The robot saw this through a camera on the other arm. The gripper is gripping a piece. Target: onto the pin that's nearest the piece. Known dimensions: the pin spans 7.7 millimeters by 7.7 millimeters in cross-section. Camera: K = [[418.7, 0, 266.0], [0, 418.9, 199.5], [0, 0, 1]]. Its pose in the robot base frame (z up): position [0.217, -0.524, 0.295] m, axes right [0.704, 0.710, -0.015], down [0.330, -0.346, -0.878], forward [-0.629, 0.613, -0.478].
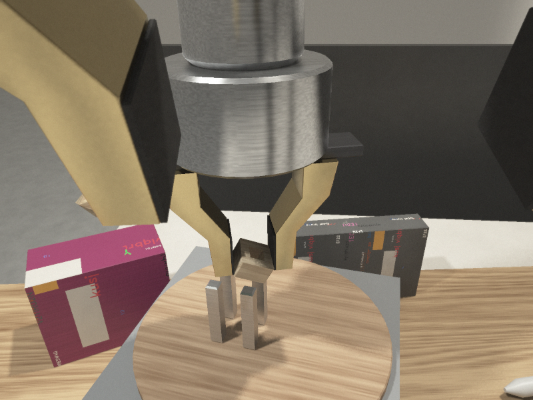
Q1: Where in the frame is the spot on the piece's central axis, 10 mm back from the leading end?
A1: (255, 255)
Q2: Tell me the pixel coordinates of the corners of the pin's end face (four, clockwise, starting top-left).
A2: (245, 285), (254, 287), (251, 293), (241, 292)
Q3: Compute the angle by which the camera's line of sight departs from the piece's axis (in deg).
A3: 50 degrees
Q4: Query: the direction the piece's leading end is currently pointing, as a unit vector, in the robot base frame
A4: [-0.38, -0.25, -0.89]
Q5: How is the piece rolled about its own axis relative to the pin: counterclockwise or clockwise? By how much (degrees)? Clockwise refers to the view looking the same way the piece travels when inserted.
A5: Counterclockwise, 25 degrees
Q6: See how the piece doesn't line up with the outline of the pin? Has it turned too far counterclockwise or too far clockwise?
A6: counterclockwise
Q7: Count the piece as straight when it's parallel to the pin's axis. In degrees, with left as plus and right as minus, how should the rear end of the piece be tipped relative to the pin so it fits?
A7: +26°
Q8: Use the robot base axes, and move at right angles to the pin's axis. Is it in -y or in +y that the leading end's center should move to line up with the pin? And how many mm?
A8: -y, 0.9 mm
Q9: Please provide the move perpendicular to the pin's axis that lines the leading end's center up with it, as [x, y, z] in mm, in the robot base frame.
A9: [0.6, -0.9, 0.0]
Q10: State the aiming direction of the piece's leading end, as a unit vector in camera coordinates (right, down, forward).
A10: [-0.43, 0.74, 0.51]
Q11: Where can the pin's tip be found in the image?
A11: (248, 289)
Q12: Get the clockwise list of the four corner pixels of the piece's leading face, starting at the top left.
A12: (231, 252), (261, 259), (264, 284), (233, 277)
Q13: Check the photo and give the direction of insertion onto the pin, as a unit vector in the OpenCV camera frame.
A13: [0.01, 0.88, 0.48]
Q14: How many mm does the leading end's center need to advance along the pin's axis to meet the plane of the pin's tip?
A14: 14.9 mm
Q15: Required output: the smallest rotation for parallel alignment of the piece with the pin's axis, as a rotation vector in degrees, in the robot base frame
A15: [15, -23, 0]
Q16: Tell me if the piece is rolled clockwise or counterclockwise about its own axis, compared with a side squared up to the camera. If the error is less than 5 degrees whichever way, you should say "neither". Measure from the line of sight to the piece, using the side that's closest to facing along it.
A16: Counterclockwise
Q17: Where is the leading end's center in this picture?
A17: (247, 267)
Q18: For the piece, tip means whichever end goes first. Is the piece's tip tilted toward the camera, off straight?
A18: No.
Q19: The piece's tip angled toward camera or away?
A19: away
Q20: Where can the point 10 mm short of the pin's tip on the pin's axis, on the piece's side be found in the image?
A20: (247, 276)
